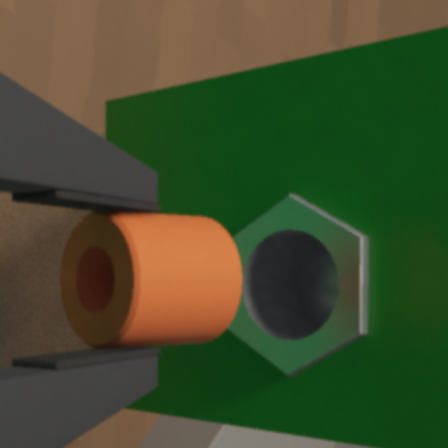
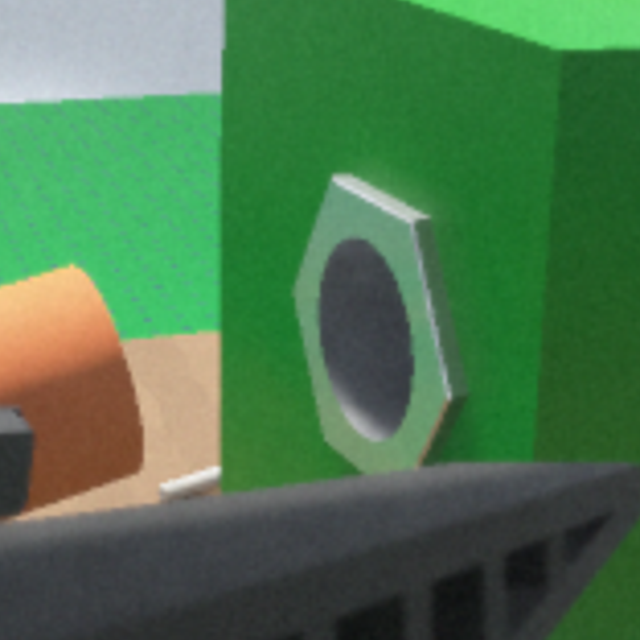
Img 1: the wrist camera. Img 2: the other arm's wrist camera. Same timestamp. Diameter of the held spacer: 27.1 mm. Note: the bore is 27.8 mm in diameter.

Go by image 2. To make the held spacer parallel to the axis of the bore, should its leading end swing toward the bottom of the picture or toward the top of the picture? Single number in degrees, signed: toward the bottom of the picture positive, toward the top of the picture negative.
9
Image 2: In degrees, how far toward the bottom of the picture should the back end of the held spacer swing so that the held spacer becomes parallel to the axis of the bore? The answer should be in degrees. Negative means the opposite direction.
-9
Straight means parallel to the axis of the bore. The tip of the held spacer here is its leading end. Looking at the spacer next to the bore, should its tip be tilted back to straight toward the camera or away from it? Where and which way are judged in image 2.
Its tip should be tilted back away from the camera.
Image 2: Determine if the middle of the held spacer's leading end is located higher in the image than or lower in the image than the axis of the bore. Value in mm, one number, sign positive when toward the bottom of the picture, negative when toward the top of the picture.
-1.2
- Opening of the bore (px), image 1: [288, 284]
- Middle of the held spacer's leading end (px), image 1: [196, 279]
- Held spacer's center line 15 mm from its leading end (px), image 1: [141, 279]
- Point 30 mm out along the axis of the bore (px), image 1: [214, 283]
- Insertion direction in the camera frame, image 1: [0.70, 0.02, 0.72]
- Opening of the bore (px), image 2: [363, 339]
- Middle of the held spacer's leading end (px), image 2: [100, 371]
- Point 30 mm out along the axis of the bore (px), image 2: [157, 372]
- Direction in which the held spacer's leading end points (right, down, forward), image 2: [0.79, -0.29, 0.54]
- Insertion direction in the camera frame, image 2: [0.79, -0.14, 0.59]
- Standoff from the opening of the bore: 37.5 mm
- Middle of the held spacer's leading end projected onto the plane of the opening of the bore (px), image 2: [361, 330]
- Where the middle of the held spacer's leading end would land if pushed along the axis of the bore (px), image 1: [291, 282]
